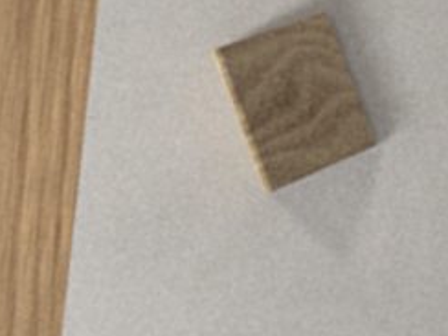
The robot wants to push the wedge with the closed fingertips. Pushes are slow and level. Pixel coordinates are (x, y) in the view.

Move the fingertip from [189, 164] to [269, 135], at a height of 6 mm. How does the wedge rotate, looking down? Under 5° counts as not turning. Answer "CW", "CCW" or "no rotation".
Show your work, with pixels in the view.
In the view, it goes mostly right.
The center of mass is at [280, 104].
The push's line passes below the center of mass.
Pushing right, below the center of mass, turns it counterclockwise.
Answer: CCW
